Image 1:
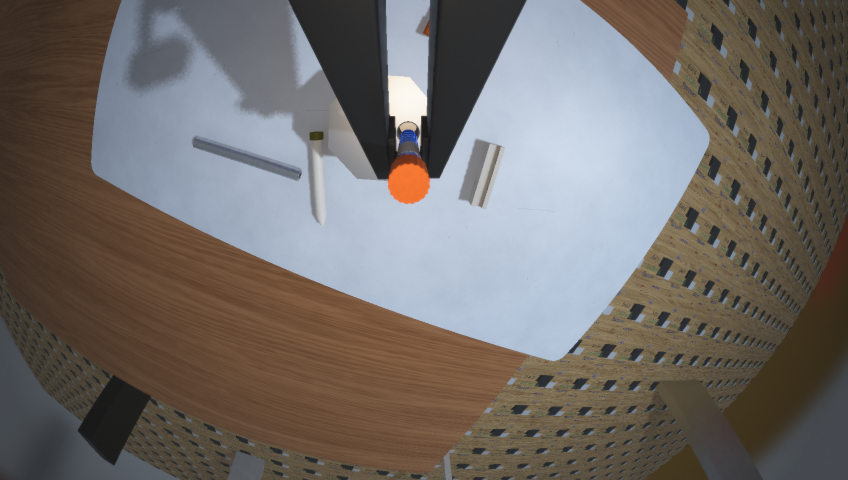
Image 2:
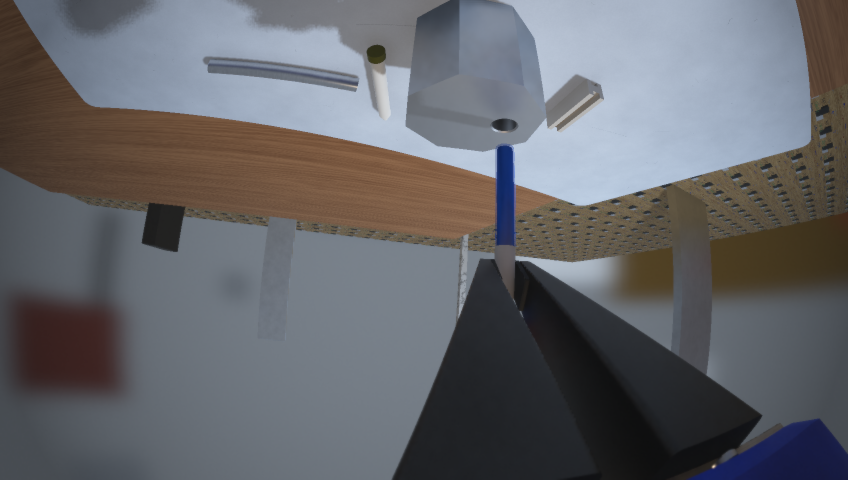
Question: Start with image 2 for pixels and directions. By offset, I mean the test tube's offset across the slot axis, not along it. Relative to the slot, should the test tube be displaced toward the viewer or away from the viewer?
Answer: Toward the viewer
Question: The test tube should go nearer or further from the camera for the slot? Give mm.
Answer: Nearer, 1.1 mm.
